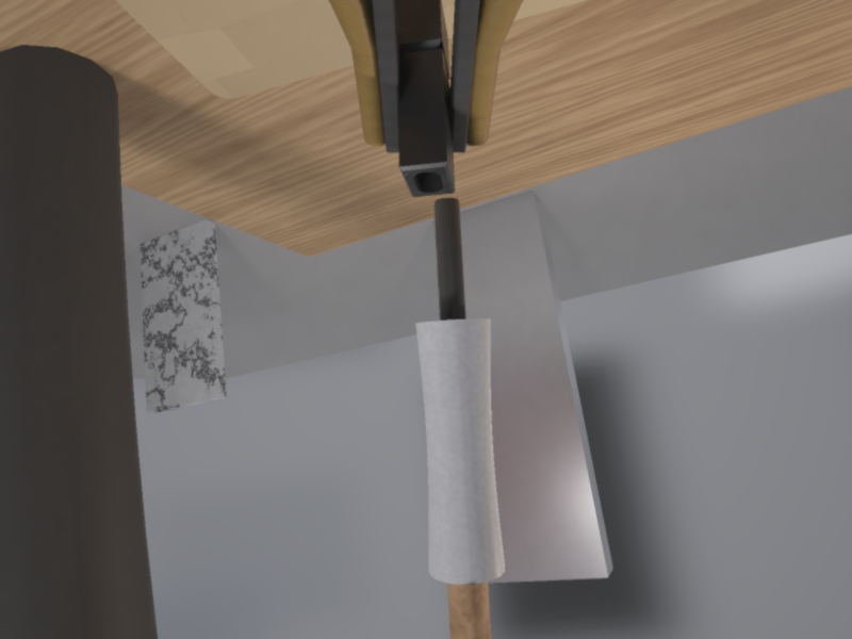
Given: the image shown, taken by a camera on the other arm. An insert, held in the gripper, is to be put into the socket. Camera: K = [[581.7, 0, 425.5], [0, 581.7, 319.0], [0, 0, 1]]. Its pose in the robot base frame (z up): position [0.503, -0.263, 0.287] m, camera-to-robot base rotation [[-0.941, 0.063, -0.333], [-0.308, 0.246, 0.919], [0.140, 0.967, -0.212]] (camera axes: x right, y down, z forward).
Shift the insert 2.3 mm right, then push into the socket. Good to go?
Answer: Not yet. That move goes the wrong way. Swing the insert's tail end 10.0° towards the camera, pivoting on its tip. Roll it 10.0° counterclockwise, as seen from its tail end. Shift the insert 2.3 mm left. Then slide it straight in.
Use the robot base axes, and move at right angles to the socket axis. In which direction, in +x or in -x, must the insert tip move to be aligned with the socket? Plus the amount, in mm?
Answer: +x, 2.2 mm
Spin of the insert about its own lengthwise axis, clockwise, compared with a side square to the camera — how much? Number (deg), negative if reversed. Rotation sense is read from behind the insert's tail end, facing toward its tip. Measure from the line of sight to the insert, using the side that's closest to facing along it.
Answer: 4.0
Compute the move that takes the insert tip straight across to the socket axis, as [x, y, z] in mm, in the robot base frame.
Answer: [2.2, 0.6, -0.2]
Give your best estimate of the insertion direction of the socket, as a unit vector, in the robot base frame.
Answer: [-0.10, -0.03, -0.99]
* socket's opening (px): (428, 182)
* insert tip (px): (446, 203)
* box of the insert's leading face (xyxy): [433, 197, 459, 208]
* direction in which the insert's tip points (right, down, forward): [-0.05, -1.00, 0.05]
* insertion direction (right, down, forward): [-0.03, -0.97, 0.22]
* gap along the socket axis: 3.0 mm
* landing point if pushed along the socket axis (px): (445, 182)
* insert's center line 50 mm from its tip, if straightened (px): (463, 601)
